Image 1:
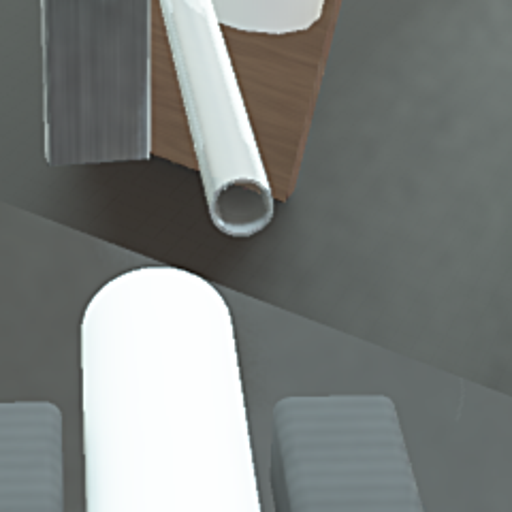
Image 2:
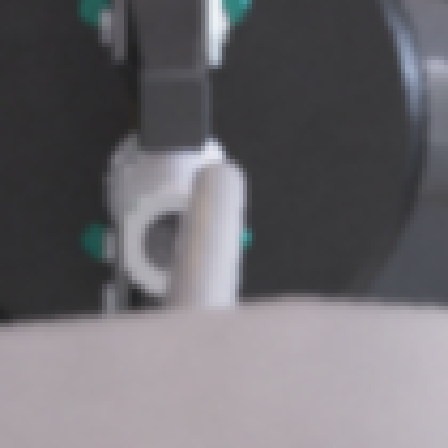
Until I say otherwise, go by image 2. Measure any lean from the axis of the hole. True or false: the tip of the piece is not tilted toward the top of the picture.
False
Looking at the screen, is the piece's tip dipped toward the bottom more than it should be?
No
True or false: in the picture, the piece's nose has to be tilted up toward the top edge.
False
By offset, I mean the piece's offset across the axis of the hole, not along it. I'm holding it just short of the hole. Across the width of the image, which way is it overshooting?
To the right.
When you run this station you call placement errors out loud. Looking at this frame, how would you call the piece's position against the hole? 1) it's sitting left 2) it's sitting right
2
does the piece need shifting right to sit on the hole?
no
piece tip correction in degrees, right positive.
-3.7
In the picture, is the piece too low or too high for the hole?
It's too high in the picture.
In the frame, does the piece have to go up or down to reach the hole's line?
It has to go down in the frame.
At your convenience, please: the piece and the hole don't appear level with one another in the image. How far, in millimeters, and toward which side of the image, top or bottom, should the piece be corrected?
Toward the bottom, 7.1 mm
